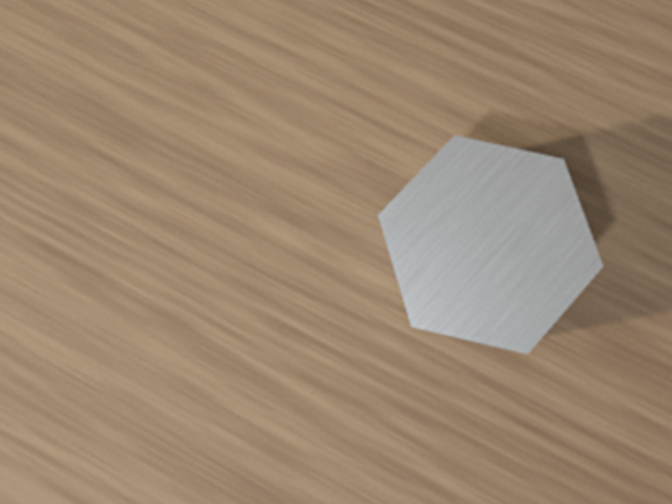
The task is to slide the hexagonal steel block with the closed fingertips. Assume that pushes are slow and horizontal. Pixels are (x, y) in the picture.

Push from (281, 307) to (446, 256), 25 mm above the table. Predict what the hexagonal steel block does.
It slides along with almost no turn.
